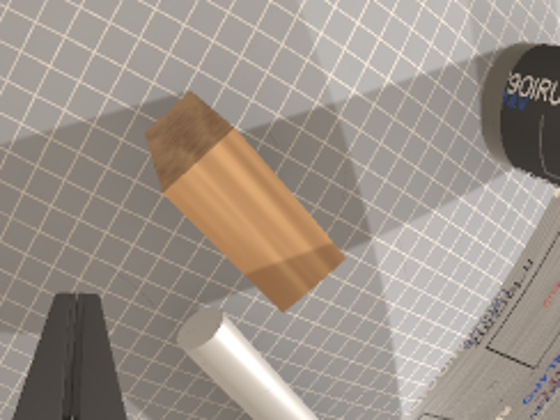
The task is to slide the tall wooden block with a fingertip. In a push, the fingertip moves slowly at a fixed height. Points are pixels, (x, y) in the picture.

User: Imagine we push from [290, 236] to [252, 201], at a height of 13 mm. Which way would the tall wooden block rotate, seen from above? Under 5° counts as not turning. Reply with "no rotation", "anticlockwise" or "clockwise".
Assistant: no rotation
